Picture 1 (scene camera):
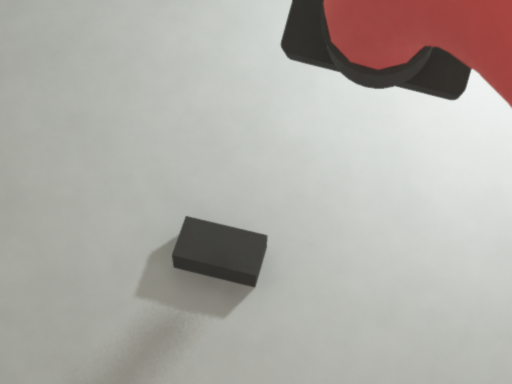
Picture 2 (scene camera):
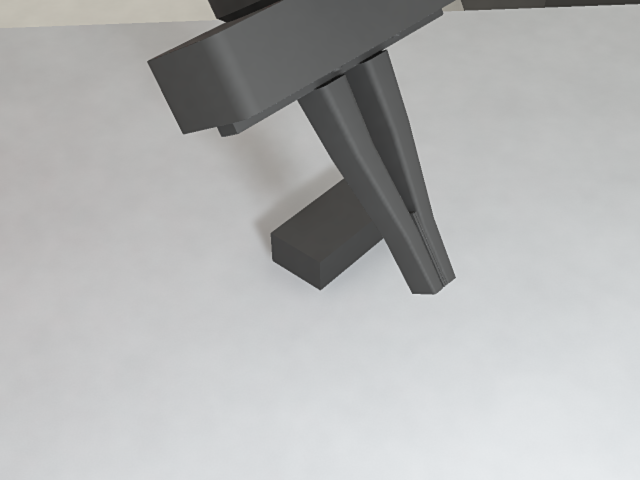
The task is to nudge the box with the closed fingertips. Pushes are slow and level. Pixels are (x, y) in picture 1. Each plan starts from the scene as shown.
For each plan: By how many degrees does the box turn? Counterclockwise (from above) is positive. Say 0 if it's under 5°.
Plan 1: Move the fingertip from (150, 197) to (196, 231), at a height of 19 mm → 0
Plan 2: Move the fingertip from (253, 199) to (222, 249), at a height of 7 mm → 0
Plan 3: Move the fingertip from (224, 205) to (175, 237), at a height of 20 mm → 35
